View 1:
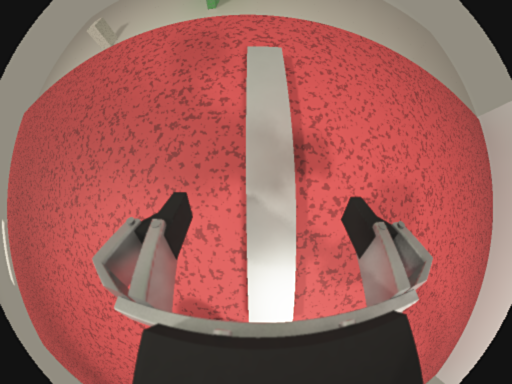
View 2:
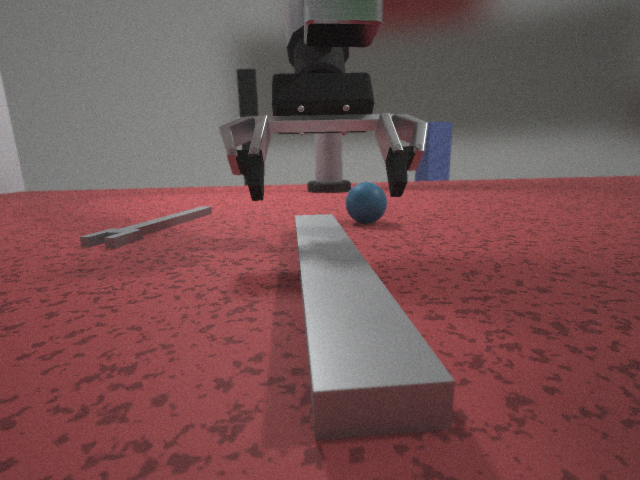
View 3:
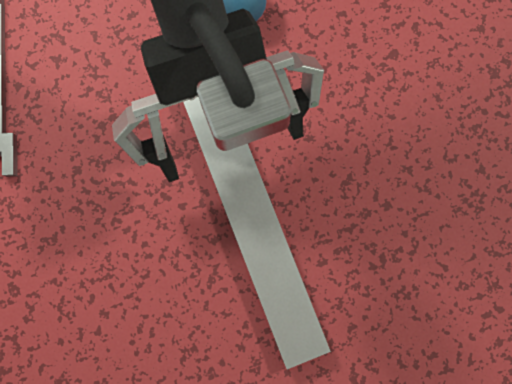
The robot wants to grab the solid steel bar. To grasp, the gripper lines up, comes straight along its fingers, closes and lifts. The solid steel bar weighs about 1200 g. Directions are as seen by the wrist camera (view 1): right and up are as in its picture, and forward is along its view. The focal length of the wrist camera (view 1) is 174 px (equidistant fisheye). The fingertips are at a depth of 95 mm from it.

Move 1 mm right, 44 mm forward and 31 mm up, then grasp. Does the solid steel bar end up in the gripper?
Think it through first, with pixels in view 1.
Open fingertips: [211, 163] and [321, 167]
Their height above the table: 8 mm
Way in: clear.
The fingers overlap it by 18 mm from their tips.
Width at the pads: 37 mm
Once gripped, the pads press on it head-on.
Weight: about 1200 g
Center of mass: [269, 167]
The pads can hold that.
Answer: Yes.
